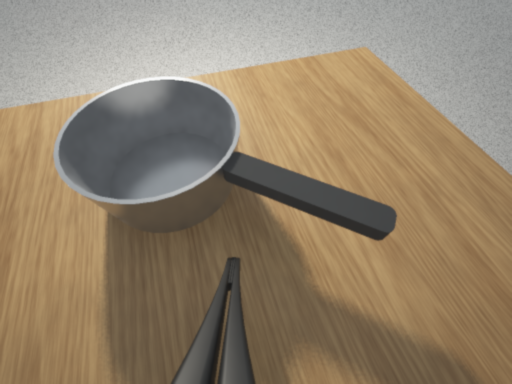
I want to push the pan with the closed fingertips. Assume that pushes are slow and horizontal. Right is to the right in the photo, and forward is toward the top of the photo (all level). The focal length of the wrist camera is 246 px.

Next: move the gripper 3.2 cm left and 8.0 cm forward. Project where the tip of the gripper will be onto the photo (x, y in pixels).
(202, 172)

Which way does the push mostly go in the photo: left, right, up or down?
up

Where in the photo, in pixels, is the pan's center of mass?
(172, 162)

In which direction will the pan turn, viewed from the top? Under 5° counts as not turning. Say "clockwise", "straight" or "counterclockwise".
counterclockwise
